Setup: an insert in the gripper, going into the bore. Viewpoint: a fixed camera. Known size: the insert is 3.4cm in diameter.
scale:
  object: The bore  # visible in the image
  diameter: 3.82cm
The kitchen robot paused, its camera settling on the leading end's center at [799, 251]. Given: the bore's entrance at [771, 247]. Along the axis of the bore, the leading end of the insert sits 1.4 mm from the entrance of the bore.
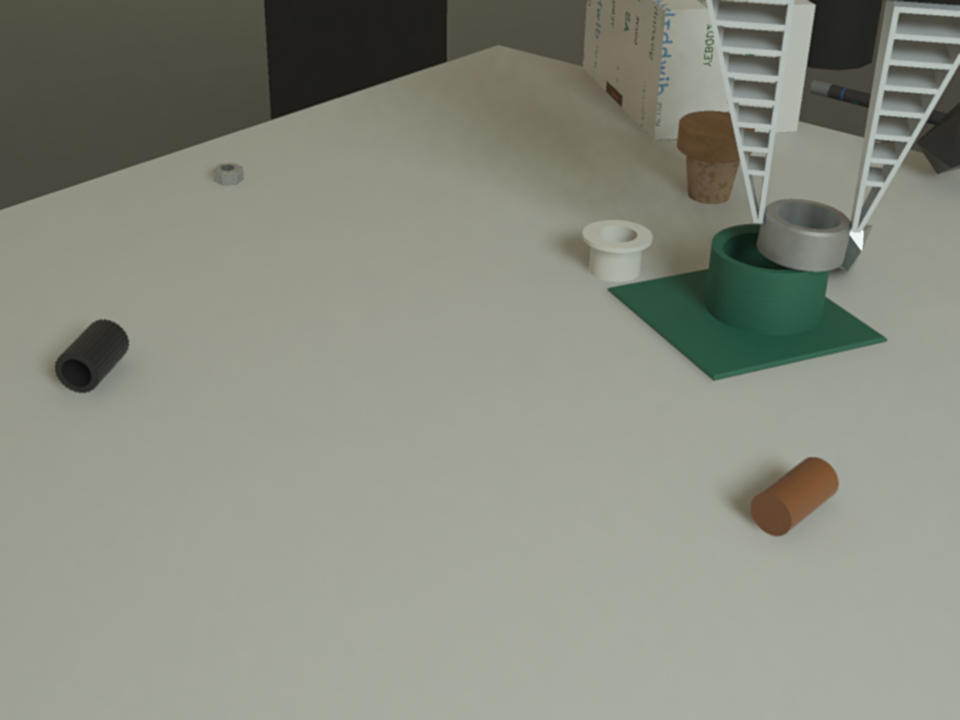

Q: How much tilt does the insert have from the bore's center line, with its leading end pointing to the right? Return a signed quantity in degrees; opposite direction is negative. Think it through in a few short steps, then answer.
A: Leading end at [799, 251]
10 mm back along its center line: [805, 228]
If it were straight, that would be at [803, 228]
The difference has a component of 1.9 px to the right
At about 2.62 px/mm, that's 1.9 / 2.62 = 0.7 mm
Its top leans asin(0.7 / 10) = 4° that way, so its leading end points to the left
So: -4
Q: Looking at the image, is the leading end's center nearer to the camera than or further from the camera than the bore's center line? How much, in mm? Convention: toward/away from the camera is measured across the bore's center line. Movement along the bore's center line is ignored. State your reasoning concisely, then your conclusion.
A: Leading end at [799, 251], bore at [771, 247]
Gap along the axis ≈ 1.4 mm
Pushed straight in, it lands at [799, 254]
Its miss has a component of 3.9 px nearer to the camera
Scale that way ≈ 1.02 px/mm
Offset = 3.9 / 1.02 = 3.8 mm
So: nearer, 3.8 mm
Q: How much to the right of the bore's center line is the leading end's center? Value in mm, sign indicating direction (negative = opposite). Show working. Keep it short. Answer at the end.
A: Leading end at [799, 251], bore at [771, 247]
Gap along the axis ≈ 1.4 mm
Pushed straight in, it lands at [799, 254]
Its miss has a component of 28.6 px to the right
Scale that way ≈ 2.57 px/mm
Offset = 28.6 / 2.57 = 11.1 mm
So: 11.1
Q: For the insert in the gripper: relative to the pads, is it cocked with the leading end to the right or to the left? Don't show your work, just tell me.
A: left
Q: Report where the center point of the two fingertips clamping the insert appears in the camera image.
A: [806, 222]
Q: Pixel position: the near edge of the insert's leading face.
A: [797, 269]
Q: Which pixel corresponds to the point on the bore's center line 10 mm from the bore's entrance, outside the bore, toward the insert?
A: [774, 224]
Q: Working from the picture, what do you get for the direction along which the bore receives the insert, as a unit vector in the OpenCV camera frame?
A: [-0.02, 0.87, 0.50]
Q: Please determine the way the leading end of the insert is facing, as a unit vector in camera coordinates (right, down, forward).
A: [-0.09, 0.86, 0.51]
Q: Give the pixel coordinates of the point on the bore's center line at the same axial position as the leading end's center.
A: [772, 244]
